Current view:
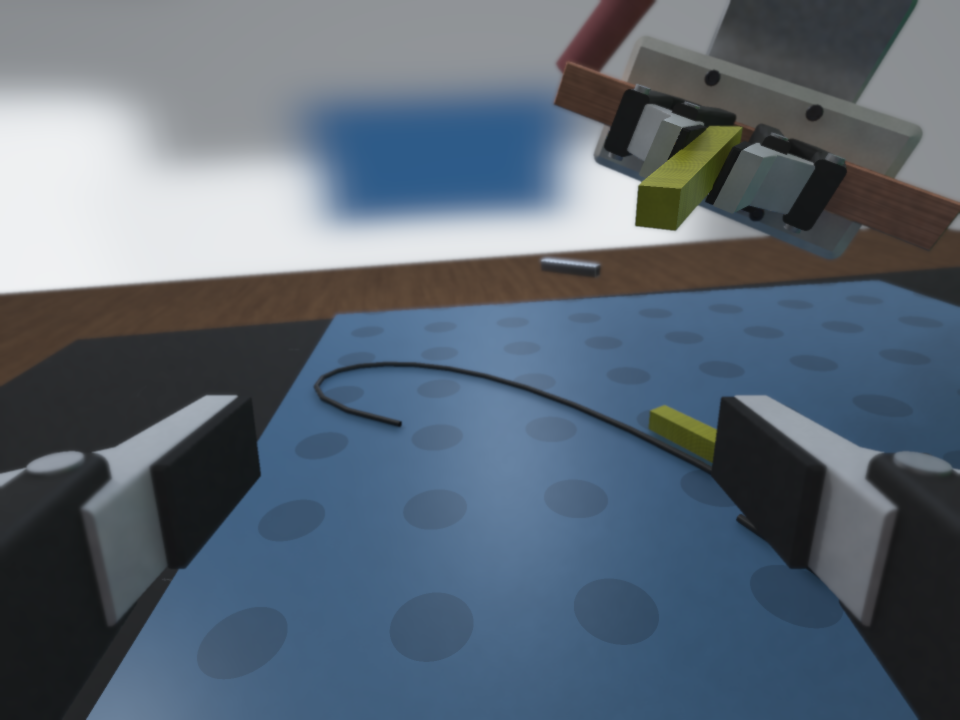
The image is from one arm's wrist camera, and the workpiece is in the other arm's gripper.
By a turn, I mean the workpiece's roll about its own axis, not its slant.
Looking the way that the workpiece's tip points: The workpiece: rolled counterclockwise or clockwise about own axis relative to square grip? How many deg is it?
clockwise, 17.7°
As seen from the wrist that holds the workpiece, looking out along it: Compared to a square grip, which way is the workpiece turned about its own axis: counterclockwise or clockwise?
clockwise
